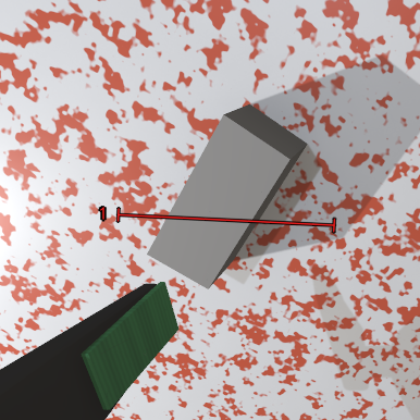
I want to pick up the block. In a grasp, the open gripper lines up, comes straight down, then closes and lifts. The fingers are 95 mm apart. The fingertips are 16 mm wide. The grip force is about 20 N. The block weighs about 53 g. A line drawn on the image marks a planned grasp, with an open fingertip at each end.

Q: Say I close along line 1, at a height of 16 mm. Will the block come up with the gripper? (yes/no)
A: yes
